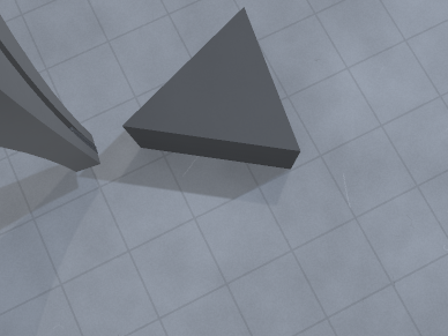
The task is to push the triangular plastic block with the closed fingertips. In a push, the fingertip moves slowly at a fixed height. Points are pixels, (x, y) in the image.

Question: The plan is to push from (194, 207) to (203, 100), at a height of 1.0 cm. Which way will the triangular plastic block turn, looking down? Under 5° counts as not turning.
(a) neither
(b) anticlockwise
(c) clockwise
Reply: c
